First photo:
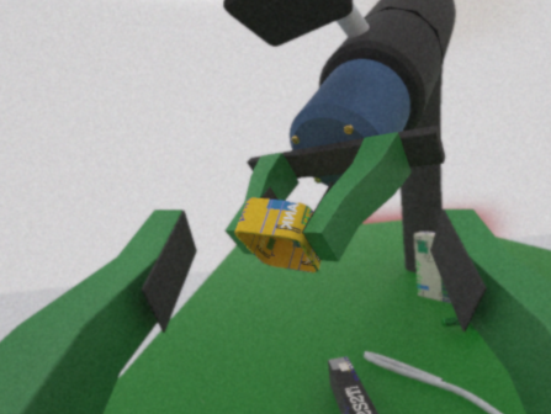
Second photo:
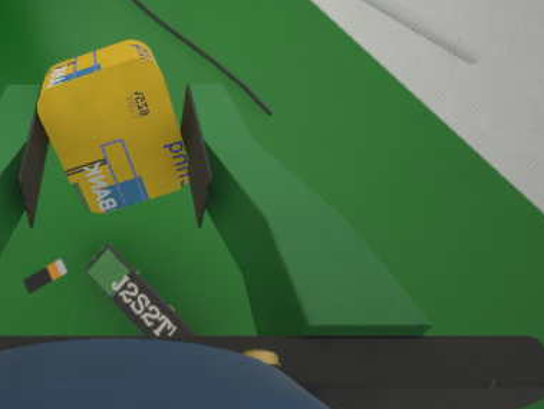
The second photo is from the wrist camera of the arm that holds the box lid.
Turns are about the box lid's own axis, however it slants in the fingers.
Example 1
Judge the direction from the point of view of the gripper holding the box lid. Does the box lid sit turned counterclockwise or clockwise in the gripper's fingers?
Counterclockwise

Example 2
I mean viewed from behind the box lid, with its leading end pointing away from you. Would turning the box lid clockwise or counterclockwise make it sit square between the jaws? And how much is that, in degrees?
Clockwise, 18°

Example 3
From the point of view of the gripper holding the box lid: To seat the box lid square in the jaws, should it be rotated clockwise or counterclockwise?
Clockwise

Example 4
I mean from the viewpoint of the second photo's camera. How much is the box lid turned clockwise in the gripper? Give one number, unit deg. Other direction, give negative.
-18

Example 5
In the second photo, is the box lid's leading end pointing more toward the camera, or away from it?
Away
